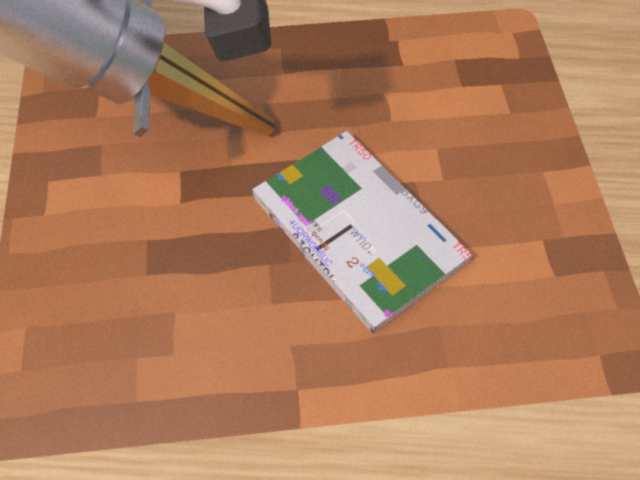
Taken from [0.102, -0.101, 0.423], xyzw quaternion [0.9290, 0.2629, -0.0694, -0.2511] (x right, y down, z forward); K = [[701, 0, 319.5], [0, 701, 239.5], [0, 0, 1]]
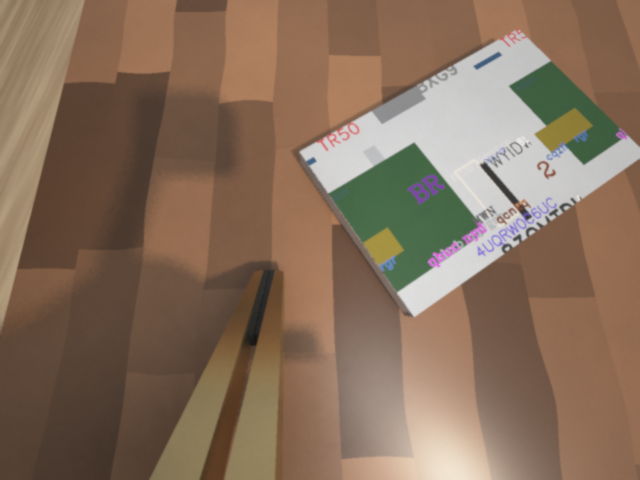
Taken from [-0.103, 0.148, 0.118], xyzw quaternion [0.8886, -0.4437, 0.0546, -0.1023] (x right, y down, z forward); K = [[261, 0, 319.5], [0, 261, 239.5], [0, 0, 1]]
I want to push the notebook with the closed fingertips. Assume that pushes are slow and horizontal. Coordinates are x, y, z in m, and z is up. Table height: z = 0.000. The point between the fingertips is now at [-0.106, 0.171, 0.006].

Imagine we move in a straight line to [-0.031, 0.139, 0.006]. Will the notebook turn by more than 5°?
No

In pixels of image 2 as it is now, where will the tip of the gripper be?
[426, 186]

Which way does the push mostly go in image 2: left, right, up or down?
right

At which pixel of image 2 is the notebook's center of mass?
[466, 159]

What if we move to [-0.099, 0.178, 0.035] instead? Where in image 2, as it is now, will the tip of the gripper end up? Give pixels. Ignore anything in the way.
[251, 233]

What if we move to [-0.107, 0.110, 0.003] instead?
[386, 368]

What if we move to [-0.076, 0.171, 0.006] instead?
[313, 221]
